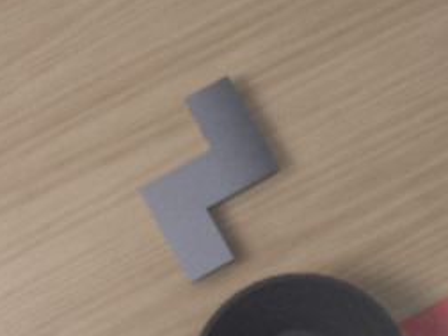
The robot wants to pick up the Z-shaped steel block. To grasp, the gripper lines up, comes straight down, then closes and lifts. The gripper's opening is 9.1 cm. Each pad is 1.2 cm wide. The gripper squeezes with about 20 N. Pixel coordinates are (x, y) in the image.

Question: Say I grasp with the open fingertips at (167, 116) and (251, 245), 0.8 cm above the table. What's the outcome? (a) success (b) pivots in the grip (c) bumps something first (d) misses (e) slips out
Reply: a
